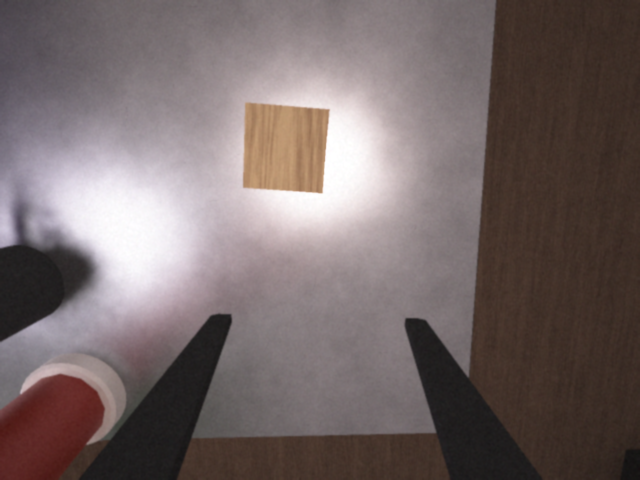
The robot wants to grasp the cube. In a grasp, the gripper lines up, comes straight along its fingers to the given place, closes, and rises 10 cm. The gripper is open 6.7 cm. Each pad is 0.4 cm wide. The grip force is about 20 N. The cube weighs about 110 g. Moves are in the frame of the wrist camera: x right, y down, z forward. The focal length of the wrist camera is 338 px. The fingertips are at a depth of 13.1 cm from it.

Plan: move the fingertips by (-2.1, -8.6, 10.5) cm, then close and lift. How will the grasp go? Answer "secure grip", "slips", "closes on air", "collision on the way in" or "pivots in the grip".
secure grip

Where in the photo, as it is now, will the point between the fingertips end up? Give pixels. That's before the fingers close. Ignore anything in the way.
(288, 161)

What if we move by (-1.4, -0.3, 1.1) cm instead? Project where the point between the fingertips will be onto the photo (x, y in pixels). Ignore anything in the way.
(286, 305)

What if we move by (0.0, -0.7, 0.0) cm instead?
(318, 301)

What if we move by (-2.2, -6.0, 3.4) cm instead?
(273, 178)

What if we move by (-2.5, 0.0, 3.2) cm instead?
(265, 303)
